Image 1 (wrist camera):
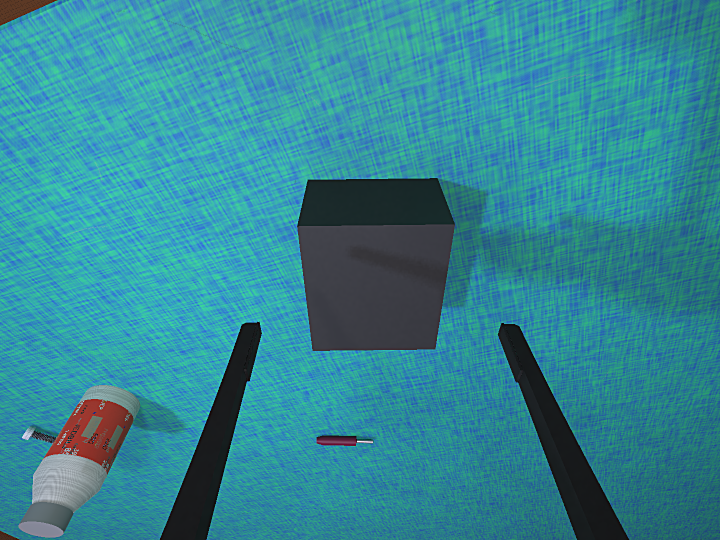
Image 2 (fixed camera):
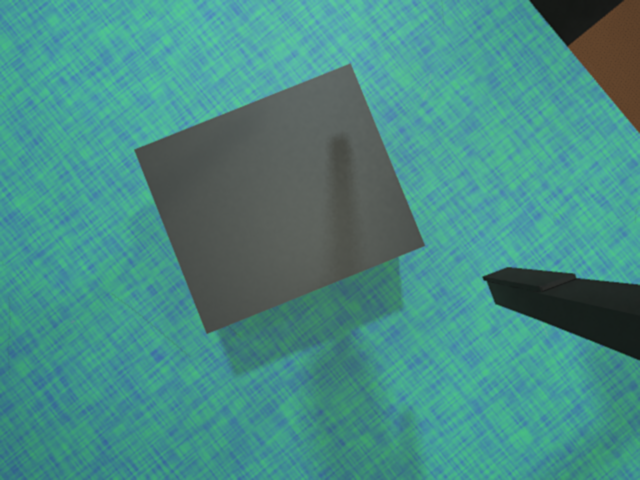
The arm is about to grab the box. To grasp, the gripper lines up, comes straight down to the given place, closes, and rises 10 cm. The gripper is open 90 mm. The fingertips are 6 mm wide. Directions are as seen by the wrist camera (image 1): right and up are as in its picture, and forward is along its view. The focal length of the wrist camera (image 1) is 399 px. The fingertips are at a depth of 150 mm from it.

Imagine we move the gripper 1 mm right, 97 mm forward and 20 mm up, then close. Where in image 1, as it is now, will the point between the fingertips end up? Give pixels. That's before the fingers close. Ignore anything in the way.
[374, 272]

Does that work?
Yes.

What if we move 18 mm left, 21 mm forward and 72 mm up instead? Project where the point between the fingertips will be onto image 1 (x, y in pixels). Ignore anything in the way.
[335, 154]

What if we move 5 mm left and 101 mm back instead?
[386, 445]

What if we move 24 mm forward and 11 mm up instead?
[377, 294]

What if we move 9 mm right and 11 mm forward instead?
[402, 324]

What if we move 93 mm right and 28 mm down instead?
[626, 402]

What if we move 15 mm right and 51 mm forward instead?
[406, 313]

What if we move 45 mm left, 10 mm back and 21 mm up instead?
[254, 272]
